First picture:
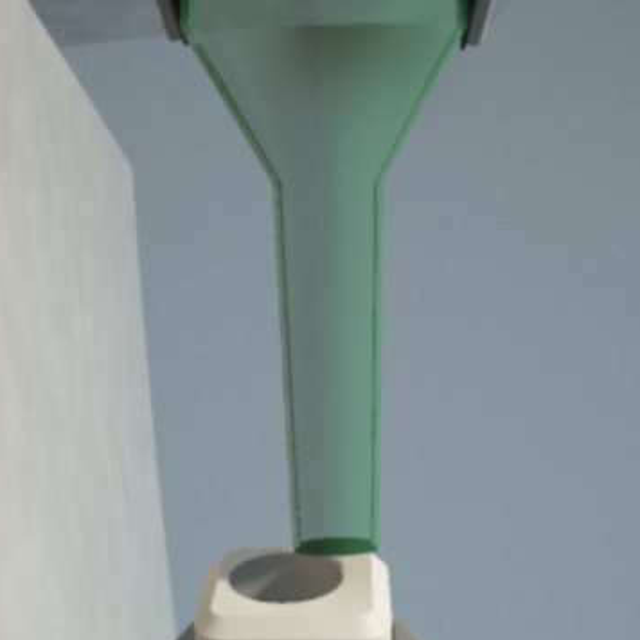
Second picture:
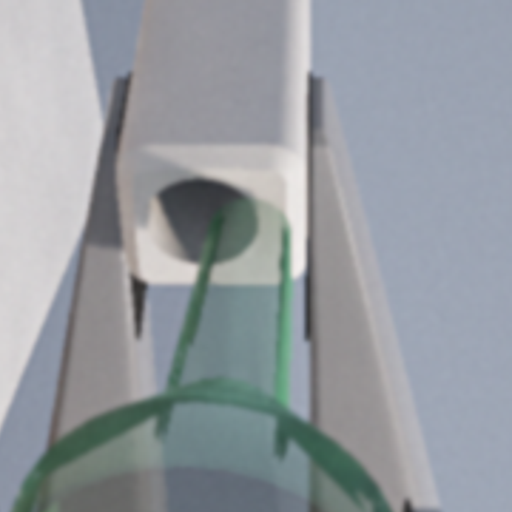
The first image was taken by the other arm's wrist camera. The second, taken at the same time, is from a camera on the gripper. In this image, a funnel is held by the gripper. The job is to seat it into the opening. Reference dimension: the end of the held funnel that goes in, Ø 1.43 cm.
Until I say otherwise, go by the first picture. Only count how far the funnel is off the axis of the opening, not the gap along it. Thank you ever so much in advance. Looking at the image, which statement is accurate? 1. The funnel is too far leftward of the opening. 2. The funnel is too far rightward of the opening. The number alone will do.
2

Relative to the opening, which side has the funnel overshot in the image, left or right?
Right

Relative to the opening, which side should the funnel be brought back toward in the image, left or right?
Left

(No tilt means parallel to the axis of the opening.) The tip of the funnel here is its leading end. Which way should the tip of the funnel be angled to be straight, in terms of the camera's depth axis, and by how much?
Away from the camera, 14.9°

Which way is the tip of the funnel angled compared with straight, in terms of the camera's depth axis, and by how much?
Toward the camera, 14.9°
